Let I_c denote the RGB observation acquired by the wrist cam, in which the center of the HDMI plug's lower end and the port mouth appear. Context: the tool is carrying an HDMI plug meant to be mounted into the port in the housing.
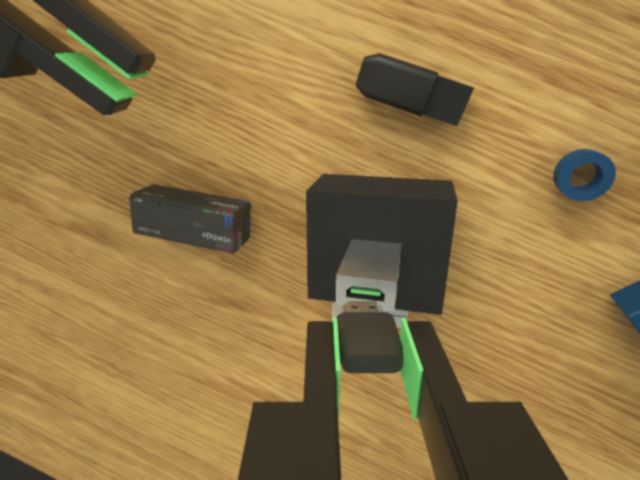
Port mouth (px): [365, 293]
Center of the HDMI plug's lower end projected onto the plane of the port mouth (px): [365, 292]
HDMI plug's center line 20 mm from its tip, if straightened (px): [353, 339]
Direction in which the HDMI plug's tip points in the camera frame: [0.00, -0.38, 0.92]
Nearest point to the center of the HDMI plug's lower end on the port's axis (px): [361, 306]
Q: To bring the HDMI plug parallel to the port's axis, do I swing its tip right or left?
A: Right
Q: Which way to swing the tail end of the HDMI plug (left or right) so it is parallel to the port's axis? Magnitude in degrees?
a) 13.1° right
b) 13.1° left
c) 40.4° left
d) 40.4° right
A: b
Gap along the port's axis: 10 mm
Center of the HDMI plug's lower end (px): [361, 306]
